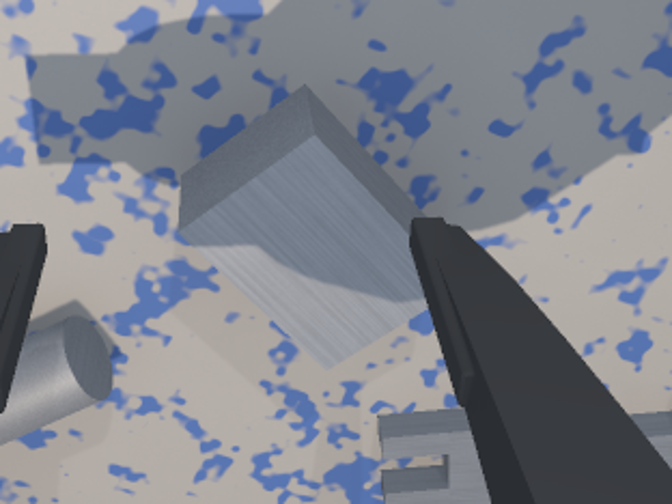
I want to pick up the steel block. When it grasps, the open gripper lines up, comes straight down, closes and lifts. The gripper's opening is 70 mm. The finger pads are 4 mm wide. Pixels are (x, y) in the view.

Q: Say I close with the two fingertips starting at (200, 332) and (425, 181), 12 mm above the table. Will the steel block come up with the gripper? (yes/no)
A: yes
